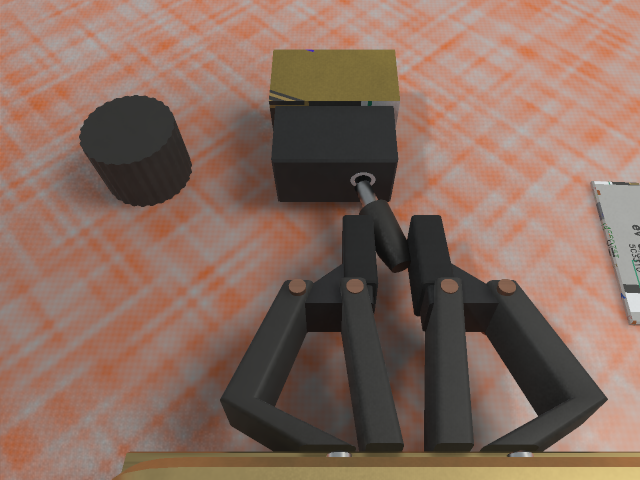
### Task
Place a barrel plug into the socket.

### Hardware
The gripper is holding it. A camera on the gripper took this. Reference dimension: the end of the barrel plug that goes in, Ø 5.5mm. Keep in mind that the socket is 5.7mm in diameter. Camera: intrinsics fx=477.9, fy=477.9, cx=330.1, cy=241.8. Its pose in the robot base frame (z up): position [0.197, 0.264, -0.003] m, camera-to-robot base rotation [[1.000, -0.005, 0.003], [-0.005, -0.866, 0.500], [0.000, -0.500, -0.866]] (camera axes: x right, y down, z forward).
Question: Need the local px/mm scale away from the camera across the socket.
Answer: 1.8
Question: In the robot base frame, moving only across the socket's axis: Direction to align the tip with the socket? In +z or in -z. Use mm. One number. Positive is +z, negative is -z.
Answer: -1
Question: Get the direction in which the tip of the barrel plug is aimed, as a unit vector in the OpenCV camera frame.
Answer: [-0.34, -0.82, 0.46]
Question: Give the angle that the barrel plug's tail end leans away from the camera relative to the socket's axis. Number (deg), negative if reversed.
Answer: +2
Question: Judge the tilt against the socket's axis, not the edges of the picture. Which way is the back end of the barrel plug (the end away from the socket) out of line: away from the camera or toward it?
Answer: Away from the camera
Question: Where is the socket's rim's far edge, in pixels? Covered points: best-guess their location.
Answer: (363, 185)
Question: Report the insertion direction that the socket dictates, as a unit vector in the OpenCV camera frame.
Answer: [0.00, -0.87, 0.50]
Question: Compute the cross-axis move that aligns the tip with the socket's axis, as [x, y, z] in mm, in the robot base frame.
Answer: [0.7, 0.0, -0.6]
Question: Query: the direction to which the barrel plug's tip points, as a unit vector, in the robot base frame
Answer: [-0.34, 0.94, 0.01]
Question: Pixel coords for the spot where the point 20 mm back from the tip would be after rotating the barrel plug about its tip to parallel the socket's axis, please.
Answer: (363, 234)
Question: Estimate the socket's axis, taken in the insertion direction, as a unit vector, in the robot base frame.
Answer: [0.01, 1.00, 0.00]
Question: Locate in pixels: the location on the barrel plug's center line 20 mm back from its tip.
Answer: (384, 231)
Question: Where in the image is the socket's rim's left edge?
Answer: (354, 180)
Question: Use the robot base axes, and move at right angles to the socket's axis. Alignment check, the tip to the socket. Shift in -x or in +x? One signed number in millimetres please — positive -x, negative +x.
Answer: -1
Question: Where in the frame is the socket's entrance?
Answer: (362, 180)
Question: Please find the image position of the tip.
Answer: (361, 184)
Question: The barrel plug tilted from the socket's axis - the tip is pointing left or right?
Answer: left
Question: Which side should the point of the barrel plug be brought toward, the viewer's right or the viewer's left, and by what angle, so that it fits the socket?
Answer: The viewer's right, 20°
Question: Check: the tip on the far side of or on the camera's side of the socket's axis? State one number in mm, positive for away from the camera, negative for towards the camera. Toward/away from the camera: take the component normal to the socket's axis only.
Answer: -1
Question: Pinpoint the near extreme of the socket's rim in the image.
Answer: (362, 175)
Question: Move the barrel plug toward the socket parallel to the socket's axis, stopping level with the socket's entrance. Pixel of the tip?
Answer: (360, 179)
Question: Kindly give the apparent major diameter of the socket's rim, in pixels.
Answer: 17
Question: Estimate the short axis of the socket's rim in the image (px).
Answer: 10
